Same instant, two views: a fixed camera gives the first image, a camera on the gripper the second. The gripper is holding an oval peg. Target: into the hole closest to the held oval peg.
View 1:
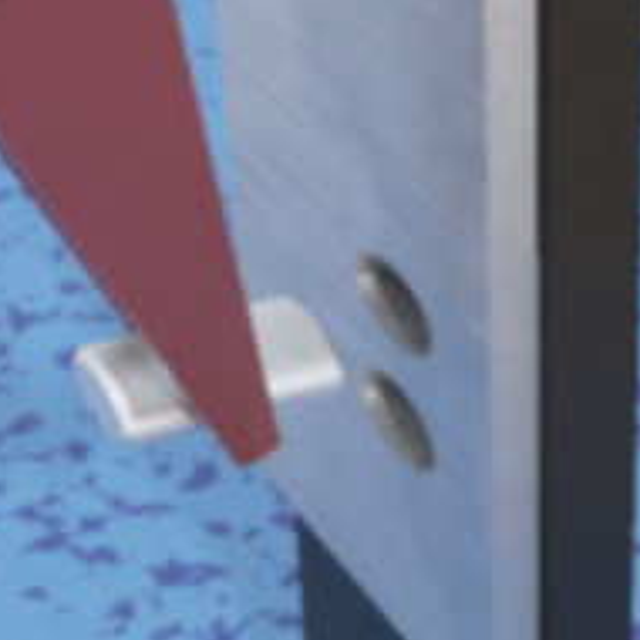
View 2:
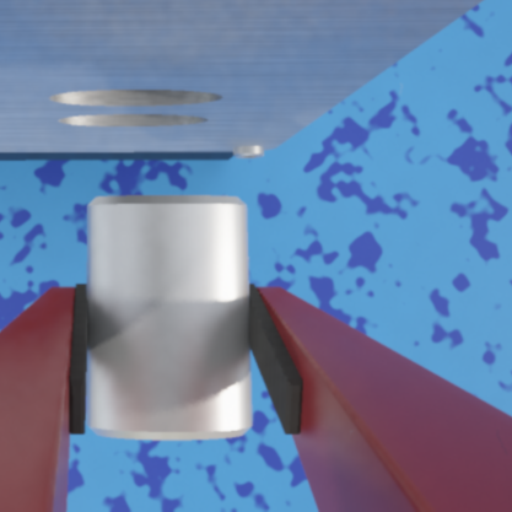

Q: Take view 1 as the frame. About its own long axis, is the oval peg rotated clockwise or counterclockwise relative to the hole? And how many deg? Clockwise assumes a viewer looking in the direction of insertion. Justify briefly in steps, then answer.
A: Across its leading end, its midline runs from (314, 318) to (316, 365)
Matched to the hole, that would run from (313, 318) to (316, 365)
So it's rolled about 1° clockwise
Answer: 1° clockwise

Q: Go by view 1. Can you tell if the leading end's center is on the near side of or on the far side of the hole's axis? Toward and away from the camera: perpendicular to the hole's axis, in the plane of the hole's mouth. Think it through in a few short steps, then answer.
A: View 1: leading end at (315, 342), hole at (392, 304)
View 2: leading end at (166, 197), hole at (135, 98)
Let g be the gap along the axis, d the offset away from view 1's camera, and s the offset downward in view 1
s ≈ 2.4 mm
In view 1 it looks 11.5 mm out along the axis: 0.93 g + 0.37 d = 11.5
In view 2 it looks 4.2 mm across the axis (right is positive): -0.86 d + 0.5 s = 4.2
Solving: g = 13.8 mm, d = -3.5 mm
Answer: near side

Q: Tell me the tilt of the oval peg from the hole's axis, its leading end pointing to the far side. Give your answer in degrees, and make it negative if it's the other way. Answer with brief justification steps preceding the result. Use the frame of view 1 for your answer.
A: If it were straight, the oval peg would be seen about 70° from end-on
It's seen about 70° from end-on
Its tail end leans 70 - 70 = 0°
Answer: 0

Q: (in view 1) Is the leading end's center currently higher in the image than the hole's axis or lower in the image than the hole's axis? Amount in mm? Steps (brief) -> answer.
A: Leading end at (315, 342), hole at (392, 304)
Gap along the axis ≈ 13.7 mm
Pushed straight in, it lands at (405, 318)
Its miss has a component of 17.2 px toward the bottom of the picture
Scale that way ≈ 7.26 px/mm
Offset = 17.2 / 7.26 = 2.4 mm
Answer: 2.4 mm lower
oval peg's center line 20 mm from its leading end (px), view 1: (177, 378)
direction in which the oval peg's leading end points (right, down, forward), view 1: [0.87, -0.28, 0.40]
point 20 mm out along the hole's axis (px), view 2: (136, 243)
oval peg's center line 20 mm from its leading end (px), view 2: (168, 347)
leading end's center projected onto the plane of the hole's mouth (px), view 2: (165, 98)
